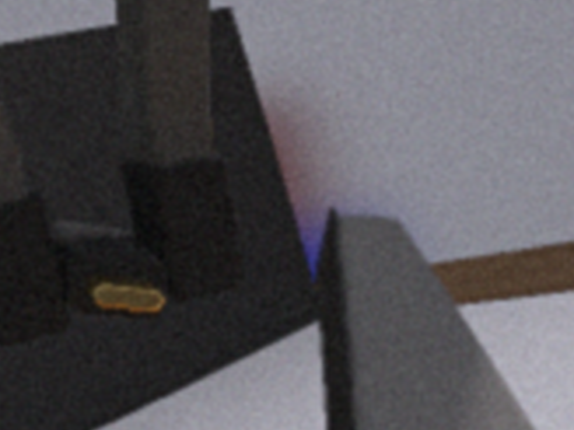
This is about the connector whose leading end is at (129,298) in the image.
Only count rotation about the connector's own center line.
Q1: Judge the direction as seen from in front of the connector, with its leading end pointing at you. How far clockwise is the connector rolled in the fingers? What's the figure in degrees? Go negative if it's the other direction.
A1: 20.7
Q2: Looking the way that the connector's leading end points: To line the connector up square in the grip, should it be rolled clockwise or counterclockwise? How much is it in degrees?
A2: 20.7° clockwise
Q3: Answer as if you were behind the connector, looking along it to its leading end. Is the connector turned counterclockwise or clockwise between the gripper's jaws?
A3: counterclockwise
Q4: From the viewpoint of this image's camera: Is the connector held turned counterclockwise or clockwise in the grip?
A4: clockwise
